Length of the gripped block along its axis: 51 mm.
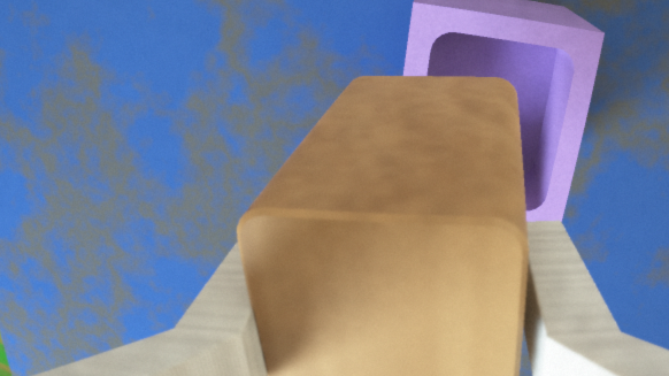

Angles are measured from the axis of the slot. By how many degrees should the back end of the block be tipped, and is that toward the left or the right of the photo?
5.7°, toward the right.

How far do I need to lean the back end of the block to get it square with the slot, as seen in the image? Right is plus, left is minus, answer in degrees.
5.7°

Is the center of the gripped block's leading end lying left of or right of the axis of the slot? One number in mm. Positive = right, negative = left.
-13.0

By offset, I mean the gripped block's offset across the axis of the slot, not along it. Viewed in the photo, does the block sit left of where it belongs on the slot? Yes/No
Yes

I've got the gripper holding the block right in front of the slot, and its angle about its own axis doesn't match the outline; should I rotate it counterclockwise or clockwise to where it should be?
Rotate it 9.1° clockwise.

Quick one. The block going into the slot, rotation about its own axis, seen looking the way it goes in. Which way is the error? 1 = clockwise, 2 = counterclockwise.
2

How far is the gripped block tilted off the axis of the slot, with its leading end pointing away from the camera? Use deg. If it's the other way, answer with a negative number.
-1.2
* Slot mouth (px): (491, 126)
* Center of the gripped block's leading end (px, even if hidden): (432, 174)
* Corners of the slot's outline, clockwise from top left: (433, 29), (578, 51), (542, 213), (409, 196)
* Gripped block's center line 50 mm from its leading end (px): (385, 358)
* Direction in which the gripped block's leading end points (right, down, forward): [0.10, -0.35, 0.93]
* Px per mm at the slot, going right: 4.4
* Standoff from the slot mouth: 26.9 mm
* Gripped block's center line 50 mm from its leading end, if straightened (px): (427, 350)
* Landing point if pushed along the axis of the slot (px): (433, 128)
